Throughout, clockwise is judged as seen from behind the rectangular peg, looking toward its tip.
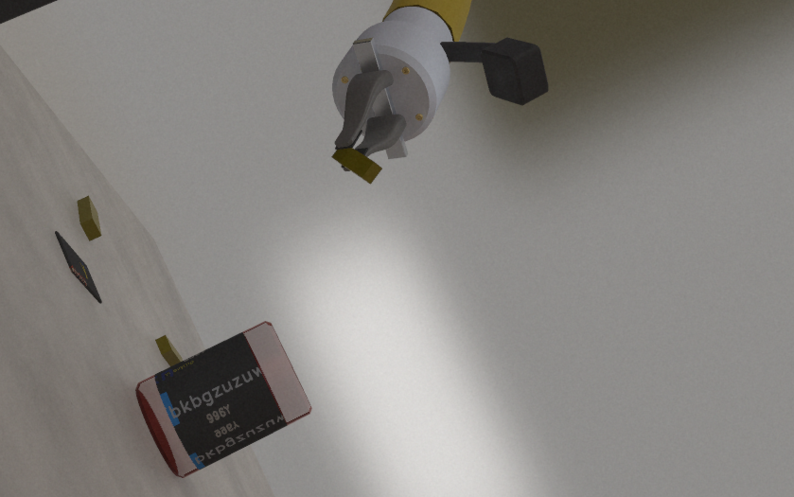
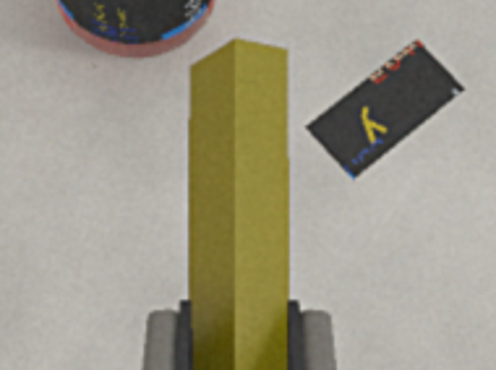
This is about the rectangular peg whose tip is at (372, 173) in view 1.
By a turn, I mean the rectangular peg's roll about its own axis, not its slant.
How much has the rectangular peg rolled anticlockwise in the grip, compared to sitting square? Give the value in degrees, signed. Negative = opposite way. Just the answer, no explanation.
-30
